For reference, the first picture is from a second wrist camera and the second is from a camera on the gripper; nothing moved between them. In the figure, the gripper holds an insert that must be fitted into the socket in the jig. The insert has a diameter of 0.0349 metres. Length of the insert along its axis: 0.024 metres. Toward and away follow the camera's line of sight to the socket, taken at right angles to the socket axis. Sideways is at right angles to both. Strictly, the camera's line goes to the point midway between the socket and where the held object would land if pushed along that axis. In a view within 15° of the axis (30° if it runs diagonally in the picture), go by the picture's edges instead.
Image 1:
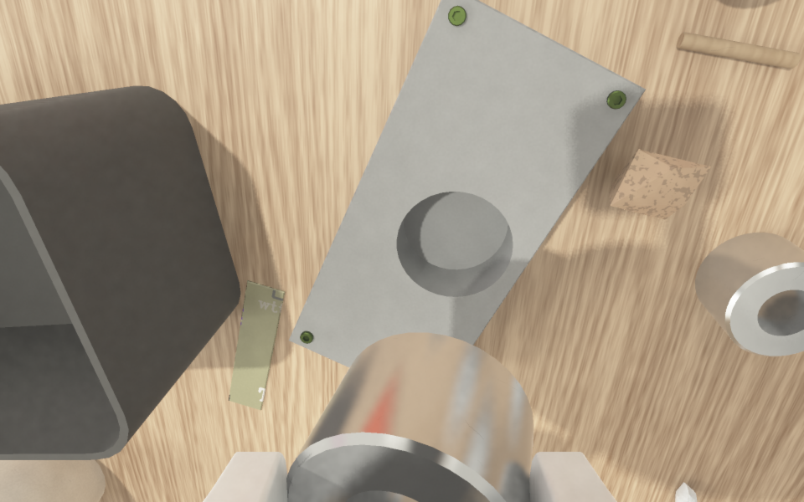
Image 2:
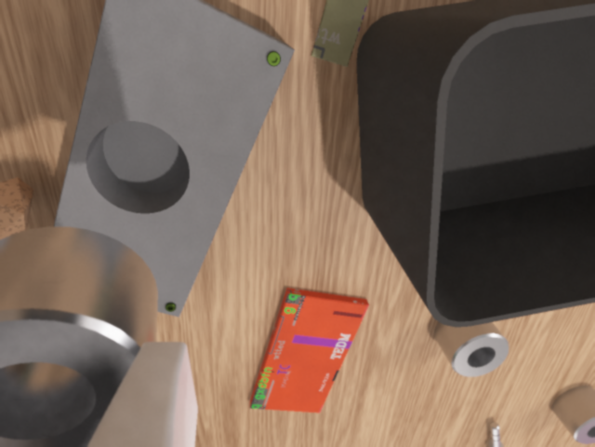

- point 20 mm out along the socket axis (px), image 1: (452,276)

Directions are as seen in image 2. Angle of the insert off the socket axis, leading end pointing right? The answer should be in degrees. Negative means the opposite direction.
-7

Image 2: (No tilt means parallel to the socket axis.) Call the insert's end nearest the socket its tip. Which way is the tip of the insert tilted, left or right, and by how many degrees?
Left, 7 degrees
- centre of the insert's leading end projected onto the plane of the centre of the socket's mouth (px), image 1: (447,246)
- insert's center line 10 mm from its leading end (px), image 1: (420,456)
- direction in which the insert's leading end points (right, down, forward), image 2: [-0.28, -0.46, 0.84]
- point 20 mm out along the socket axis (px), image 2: (125,192)
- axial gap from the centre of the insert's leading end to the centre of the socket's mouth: 73.4 mm
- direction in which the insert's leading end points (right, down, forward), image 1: [0.27, -0.41, 0.87]
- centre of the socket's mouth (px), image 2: (139,170)

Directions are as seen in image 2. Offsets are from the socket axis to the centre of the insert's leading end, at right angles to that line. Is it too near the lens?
Yes

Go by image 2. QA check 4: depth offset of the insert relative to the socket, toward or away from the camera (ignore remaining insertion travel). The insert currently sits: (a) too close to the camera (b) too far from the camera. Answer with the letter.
a
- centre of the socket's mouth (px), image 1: (453,246)
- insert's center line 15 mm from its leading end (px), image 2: (49,356)
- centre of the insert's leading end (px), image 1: (434,414)
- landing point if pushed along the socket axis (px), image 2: (144,169)
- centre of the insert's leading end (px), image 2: (67,301)

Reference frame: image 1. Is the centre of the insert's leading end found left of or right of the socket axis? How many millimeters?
2.0 mm left
